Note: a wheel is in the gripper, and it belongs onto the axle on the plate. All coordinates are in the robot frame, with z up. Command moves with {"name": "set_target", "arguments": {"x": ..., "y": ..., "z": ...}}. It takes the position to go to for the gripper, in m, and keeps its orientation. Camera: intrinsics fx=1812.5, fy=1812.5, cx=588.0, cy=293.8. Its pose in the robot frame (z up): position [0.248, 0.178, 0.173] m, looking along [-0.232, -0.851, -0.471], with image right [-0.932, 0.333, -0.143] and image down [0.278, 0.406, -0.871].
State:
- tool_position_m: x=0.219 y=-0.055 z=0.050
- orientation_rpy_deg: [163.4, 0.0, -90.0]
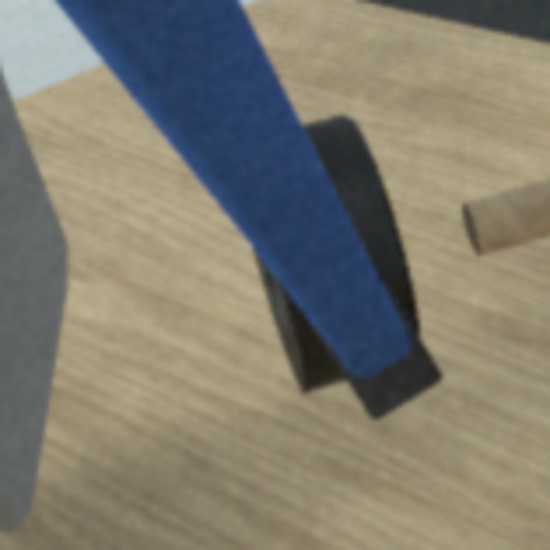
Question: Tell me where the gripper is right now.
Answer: x=0.219 y=-0.055 z=0.050
